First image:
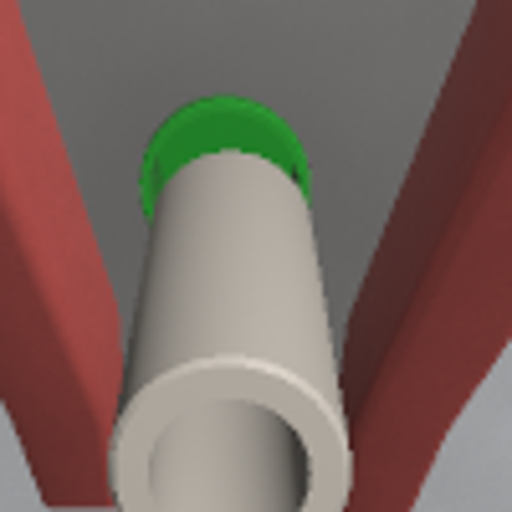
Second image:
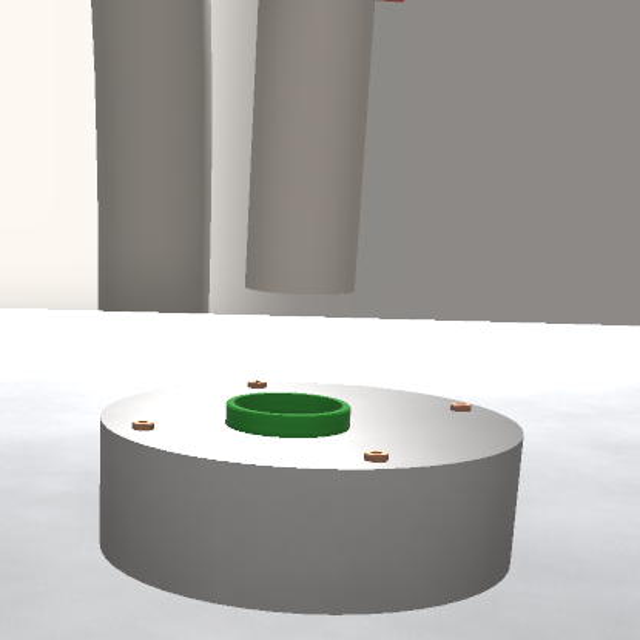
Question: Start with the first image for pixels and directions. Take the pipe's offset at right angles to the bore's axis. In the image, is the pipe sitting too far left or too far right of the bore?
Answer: Right
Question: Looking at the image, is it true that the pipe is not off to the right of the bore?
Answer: No
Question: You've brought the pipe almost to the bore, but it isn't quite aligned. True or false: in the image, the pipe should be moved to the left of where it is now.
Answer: True
